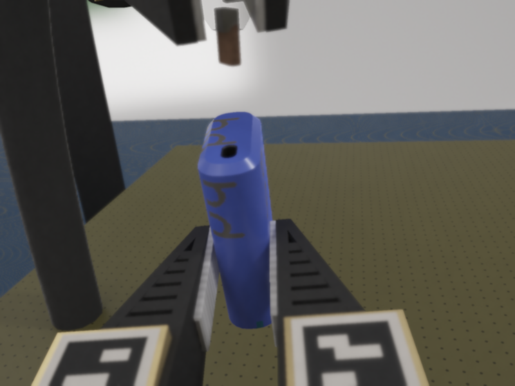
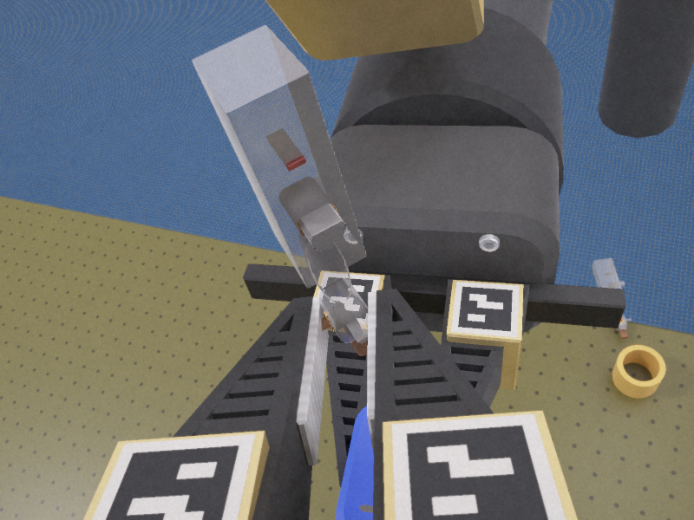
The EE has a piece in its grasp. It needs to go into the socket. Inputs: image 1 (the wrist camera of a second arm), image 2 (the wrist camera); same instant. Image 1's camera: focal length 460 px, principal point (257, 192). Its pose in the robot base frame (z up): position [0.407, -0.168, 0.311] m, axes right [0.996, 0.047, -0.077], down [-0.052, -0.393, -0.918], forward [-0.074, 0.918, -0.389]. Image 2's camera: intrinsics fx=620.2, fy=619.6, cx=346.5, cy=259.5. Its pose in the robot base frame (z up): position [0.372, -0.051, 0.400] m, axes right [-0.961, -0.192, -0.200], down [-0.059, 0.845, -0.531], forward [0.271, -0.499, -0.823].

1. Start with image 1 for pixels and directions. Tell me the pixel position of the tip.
(229, 63)
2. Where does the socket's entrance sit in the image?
(229, 151)
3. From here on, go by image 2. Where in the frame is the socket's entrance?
(381, 428)
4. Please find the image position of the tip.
(359, 345)
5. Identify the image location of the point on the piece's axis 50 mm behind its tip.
(271, 126)
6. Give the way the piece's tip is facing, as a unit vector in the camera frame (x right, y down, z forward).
[0.22, 0.61, 0.76]
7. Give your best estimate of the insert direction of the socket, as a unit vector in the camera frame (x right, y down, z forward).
[0.14, 0.66, 0.74]
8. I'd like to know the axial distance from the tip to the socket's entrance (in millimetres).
18.4 mm
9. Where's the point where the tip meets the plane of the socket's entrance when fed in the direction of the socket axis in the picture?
(371, 397)
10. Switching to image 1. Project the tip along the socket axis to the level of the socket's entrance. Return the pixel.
(244, 165)
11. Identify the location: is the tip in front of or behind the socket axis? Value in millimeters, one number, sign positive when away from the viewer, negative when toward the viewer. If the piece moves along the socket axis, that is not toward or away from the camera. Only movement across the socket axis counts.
-6.5
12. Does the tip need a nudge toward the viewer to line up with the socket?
No
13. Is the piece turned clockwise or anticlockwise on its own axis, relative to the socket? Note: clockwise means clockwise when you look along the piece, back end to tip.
Anticlockwise
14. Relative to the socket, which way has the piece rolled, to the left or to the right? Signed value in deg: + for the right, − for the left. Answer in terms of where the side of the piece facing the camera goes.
+38
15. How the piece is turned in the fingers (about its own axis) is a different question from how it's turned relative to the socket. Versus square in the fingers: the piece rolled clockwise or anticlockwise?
Anticlockwise
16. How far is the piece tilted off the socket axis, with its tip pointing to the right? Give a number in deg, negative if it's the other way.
-5
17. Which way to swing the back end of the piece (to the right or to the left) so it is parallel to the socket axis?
Left
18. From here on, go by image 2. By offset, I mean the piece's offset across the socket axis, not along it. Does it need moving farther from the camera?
No.
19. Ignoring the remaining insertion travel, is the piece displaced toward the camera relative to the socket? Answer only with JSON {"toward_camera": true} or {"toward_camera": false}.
{"toward_camera": false}
